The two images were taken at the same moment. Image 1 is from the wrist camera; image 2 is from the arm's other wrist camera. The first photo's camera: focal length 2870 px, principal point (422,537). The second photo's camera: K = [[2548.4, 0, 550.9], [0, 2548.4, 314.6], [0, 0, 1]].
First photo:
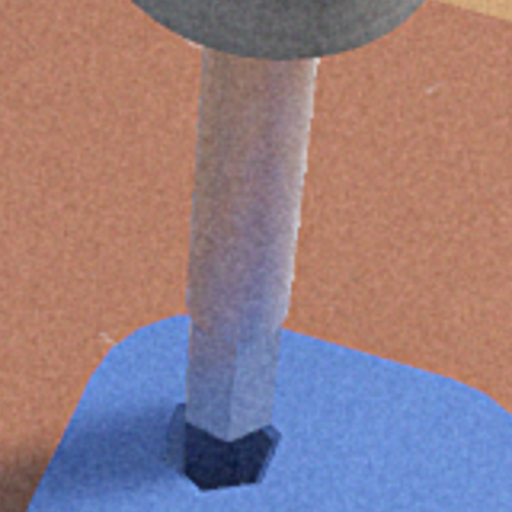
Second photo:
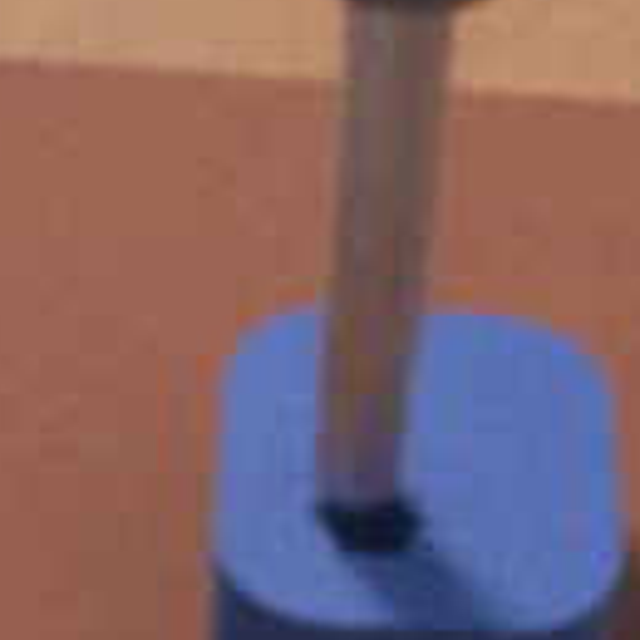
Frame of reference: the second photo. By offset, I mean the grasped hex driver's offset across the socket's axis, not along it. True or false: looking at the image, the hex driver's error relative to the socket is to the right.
False
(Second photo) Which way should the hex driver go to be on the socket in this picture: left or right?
right
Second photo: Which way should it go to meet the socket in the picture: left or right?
Right
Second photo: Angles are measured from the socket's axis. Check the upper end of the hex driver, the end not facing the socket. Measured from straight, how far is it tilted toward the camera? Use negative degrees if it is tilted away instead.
-3°
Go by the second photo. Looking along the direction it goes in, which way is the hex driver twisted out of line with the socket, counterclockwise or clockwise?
It's twisted 20° counterclockwise out of line.
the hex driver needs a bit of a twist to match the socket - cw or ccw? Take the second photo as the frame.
cw
